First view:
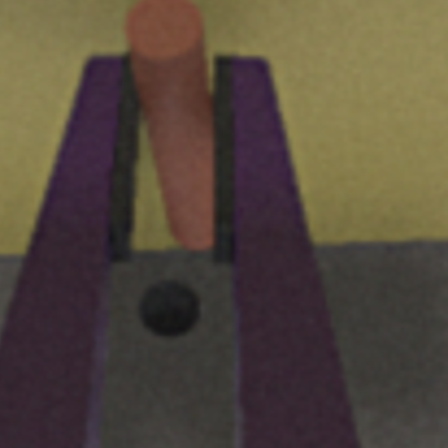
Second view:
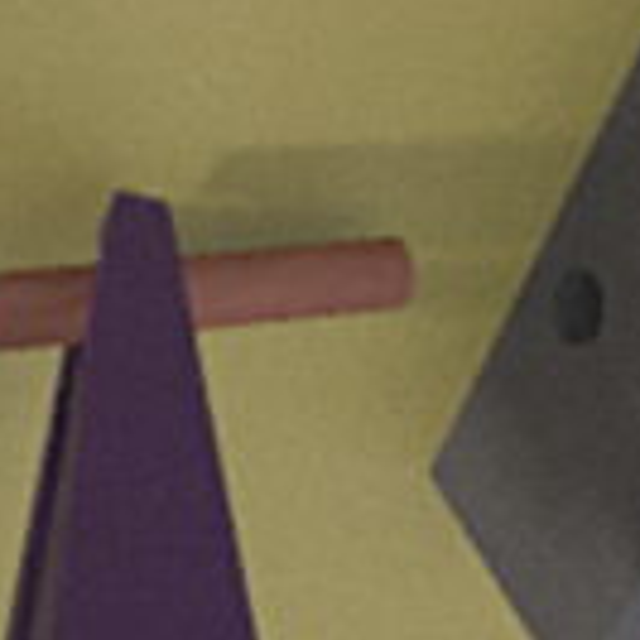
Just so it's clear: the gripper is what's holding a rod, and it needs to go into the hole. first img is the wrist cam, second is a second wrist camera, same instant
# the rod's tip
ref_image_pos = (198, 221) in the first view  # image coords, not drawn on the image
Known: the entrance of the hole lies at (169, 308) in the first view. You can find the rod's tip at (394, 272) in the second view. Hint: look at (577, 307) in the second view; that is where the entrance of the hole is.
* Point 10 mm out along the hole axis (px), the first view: (169, 278)
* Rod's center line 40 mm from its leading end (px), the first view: (171, 66)
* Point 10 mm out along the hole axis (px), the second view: (504, 306)
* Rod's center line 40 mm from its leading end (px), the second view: (40, 308)
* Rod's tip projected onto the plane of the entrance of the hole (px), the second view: (589, 276)
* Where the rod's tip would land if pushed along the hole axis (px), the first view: (196, 303)
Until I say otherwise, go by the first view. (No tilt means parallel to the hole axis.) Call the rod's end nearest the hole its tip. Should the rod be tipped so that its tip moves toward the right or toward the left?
Its tip should move toward the left.
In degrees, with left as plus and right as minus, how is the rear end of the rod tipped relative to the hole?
+4°
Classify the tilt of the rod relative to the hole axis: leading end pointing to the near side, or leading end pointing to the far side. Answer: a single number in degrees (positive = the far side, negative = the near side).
4
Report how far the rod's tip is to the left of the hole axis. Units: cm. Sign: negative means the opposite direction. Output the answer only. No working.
-0.39
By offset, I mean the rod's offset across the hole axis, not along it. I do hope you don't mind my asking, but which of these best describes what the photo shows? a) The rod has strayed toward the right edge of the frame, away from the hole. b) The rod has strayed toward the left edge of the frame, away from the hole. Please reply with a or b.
a
